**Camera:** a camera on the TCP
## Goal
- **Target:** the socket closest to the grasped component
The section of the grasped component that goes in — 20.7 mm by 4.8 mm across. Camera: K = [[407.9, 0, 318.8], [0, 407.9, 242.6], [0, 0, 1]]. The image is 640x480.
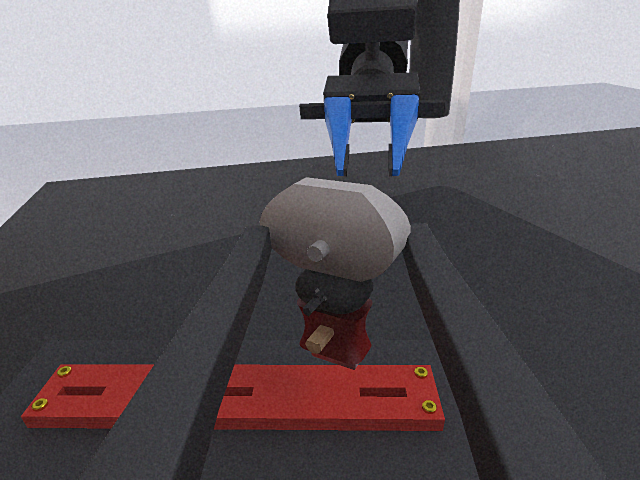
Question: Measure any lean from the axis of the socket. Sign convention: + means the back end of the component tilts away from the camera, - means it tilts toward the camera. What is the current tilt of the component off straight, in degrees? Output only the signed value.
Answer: +5

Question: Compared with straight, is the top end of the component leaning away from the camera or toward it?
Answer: Away

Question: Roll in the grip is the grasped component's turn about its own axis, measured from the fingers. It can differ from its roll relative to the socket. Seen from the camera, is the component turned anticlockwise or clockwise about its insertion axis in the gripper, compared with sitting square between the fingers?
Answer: Clockwise

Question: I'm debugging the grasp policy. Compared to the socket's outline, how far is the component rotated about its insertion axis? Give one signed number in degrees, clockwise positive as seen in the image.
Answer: 26°

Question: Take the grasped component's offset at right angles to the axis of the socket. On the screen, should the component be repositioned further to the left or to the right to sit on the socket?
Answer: It should be repositioned further to the right.

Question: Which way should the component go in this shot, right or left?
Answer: It should go right.
